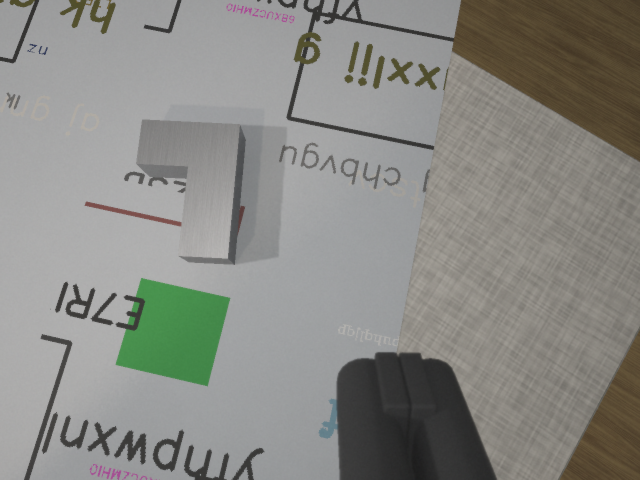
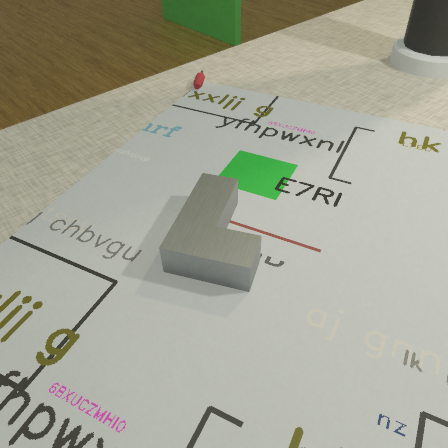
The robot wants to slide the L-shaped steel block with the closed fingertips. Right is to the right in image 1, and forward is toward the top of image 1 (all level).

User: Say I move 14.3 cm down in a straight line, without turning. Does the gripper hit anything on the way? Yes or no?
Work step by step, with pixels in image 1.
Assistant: Path of the gripper's tip: [394, 388] to [353, 361]
Height above the table: 15.8 cm to 1.6 cm
Nothing is in the way.
Answer: No
